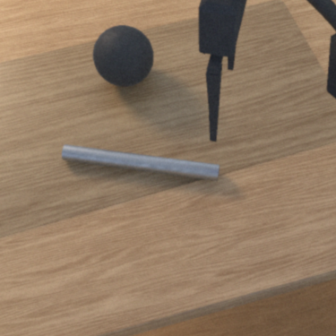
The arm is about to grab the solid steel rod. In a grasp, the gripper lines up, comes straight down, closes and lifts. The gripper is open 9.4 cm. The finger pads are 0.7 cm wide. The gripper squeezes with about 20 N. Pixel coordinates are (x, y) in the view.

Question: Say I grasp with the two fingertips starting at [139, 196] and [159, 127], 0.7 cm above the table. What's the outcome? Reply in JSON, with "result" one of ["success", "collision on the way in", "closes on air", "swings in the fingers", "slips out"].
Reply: {"result": "success"}
